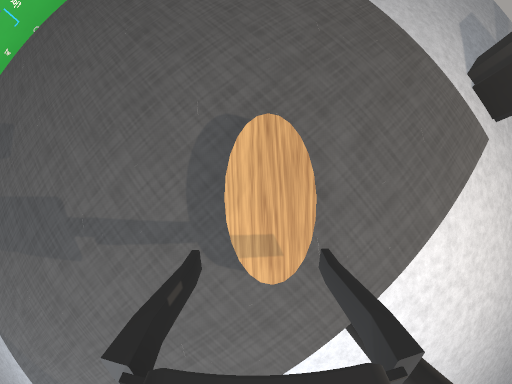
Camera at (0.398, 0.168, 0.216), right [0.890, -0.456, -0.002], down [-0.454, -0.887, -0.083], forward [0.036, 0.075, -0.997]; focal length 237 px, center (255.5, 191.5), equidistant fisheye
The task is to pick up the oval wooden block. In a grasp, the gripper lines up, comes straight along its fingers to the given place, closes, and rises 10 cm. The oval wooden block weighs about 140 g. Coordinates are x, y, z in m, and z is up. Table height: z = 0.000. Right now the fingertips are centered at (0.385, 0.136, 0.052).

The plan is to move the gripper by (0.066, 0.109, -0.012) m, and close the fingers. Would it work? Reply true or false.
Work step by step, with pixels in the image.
Open fingertips: (218, 98) and (320, 99)
Their height above the table: 0.040 m
Way in: clear.
Between the pads: nothing. They close 0.026 m to the side of it.
Answer: false

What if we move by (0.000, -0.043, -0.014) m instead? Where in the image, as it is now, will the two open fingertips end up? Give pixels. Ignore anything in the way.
(231, 303) and (336, 299)

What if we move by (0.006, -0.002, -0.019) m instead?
(214, 254) and (321, 252)

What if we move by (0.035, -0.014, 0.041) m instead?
(252, 271) and (394, 260)
